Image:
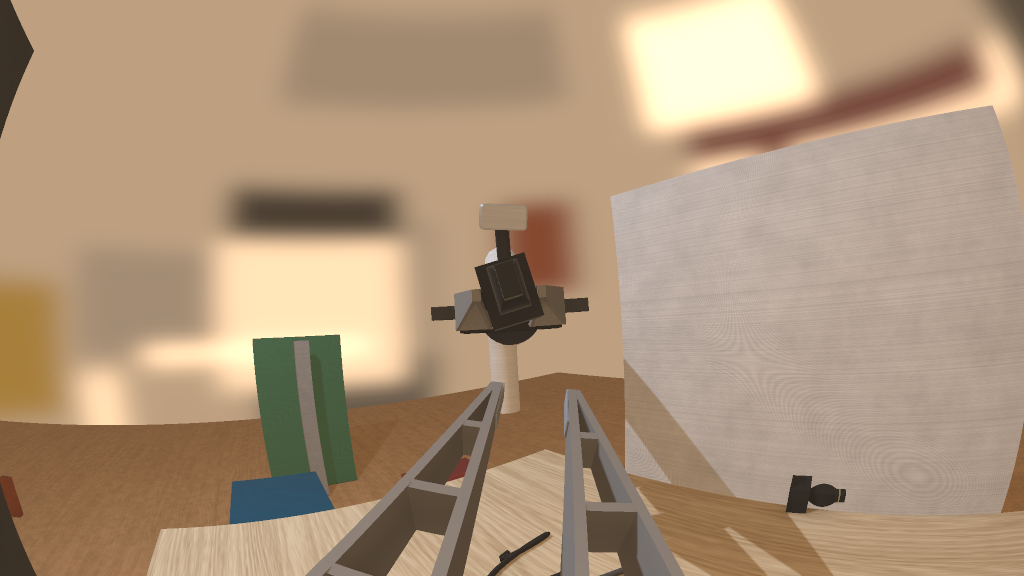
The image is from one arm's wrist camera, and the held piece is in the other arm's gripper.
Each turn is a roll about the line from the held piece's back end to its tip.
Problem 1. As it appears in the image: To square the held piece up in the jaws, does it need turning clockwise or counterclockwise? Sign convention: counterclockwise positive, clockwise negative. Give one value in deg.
-14
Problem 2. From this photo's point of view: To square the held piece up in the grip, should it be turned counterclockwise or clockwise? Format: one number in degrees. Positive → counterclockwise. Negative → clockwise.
-14
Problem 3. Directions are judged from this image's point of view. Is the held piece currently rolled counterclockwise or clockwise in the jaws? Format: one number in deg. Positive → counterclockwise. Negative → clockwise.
14
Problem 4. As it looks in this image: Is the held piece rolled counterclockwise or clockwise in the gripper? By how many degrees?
counterclockwise, 14°
